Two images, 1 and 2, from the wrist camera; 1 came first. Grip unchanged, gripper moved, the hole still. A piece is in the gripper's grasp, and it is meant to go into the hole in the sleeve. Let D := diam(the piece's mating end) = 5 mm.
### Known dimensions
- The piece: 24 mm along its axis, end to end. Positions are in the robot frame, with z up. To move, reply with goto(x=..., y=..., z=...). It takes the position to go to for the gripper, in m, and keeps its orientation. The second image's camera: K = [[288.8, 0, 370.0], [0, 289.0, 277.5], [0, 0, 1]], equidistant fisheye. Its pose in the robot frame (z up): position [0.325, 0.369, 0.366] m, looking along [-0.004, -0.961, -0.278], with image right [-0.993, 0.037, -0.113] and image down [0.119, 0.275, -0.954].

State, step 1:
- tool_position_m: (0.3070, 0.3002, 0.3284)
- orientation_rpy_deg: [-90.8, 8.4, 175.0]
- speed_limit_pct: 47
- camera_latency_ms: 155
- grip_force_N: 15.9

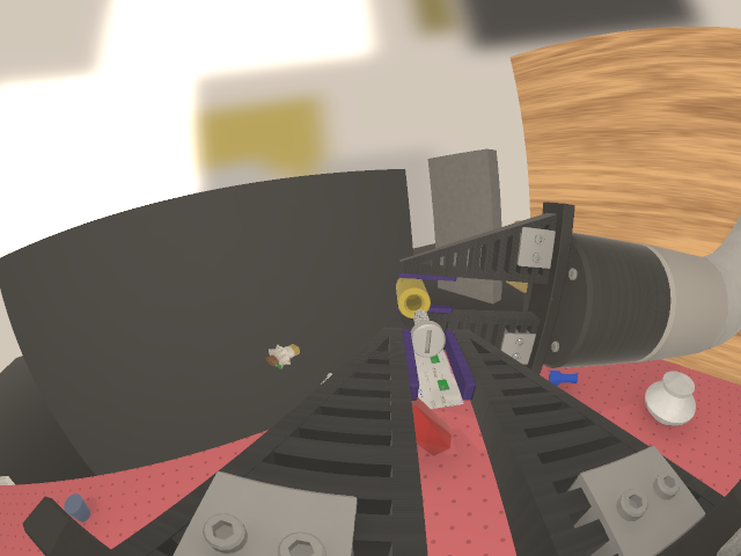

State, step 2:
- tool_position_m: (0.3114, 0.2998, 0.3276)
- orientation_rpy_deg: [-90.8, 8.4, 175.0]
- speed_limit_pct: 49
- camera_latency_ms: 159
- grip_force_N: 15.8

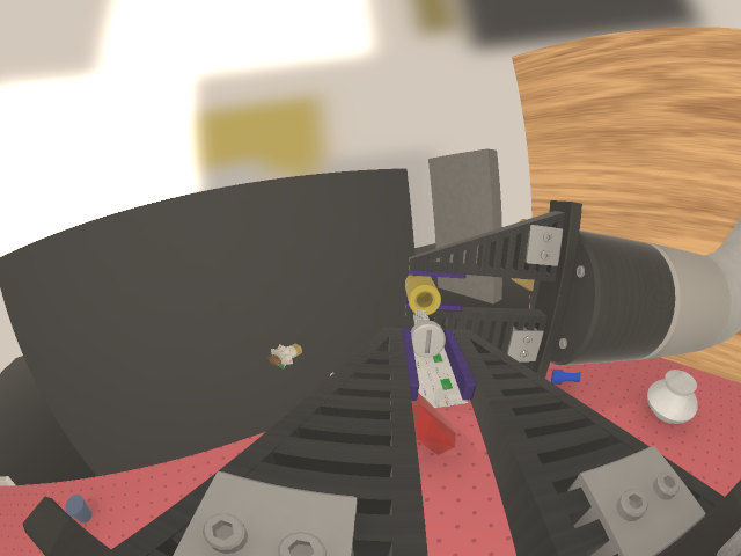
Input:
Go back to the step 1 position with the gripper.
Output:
goto(x=0.3070, y=0.3002, z=0.3284)

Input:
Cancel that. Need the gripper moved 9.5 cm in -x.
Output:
goto(x=0.2164, y=0.2998, z=0.3276)
